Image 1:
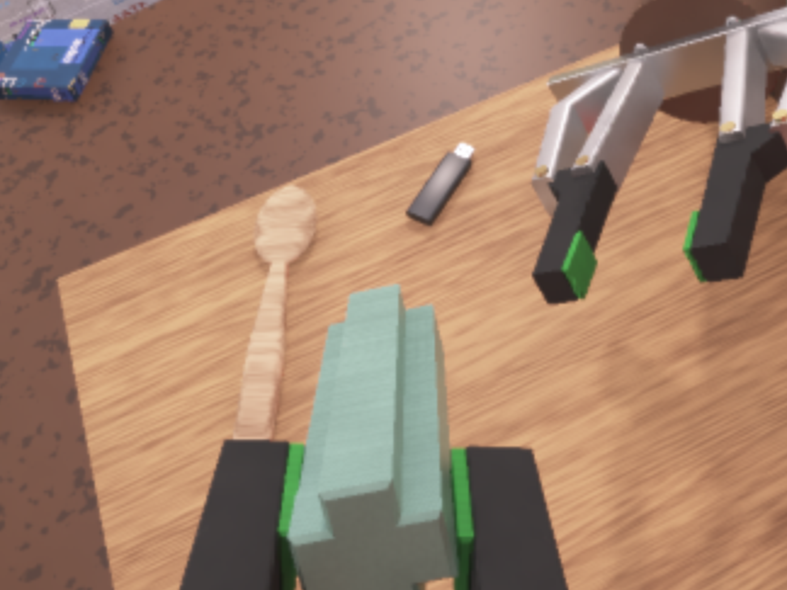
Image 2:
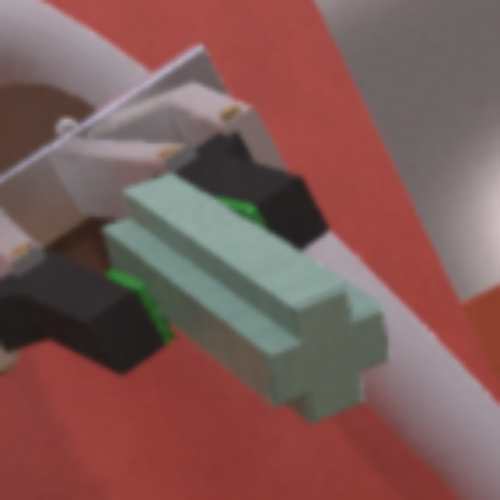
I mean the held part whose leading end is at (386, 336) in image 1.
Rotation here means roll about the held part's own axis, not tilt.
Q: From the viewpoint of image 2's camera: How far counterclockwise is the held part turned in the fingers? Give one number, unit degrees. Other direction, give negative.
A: -14

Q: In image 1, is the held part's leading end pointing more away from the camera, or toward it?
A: Away
